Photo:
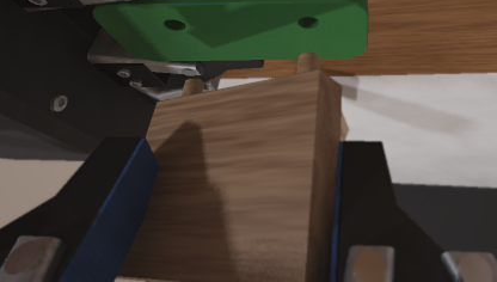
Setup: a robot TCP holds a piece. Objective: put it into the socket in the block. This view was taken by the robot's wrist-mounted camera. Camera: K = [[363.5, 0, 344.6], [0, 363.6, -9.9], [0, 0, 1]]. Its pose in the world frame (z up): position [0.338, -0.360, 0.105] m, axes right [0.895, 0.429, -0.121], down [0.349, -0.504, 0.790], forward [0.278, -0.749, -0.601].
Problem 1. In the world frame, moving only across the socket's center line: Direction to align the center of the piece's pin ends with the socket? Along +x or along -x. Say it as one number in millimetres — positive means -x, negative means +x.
4
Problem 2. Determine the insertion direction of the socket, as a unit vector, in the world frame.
[-0.10, -0.07, -0.99]
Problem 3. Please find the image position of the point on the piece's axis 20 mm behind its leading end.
(231, 155)
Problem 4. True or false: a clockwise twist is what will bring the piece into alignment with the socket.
True
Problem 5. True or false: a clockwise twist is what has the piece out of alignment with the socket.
False
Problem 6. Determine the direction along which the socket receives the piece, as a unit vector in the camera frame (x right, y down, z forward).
[0.00, -0.78, 0.62]
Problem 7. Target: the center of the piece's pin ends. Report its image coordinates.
(248, 69)
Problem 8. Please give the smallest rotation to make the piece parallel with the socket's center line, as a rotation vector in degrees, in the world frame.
[-3, 0, 0]
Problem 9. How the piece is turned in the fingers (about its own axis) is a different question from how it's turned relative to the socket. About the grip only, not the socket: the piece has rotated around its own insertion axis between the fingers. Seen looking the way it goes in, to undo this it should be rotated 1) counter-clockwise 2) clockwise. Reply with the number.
2
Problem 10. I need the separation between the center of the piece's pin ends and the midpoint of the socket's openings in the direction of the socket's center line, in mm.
13
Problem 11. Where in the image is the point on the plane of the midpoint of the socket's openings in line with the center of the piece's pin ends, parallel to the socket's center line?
(255, 26)
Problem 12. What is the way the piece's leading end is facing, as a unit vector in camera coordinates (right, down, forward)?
[0.02, -0.81, 0.58]
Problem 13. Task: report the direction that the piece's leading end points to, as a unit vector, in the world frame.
[-0.10, -0.02, -0.99]
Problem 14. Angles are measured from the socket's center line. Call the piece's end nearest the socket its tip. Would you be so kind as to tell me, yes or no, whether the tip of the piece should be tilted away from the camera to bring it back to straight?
Yes
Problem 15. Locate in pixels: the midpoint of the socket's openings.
(241, 24)
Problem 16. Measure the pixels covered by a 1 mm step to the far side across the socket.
2.0
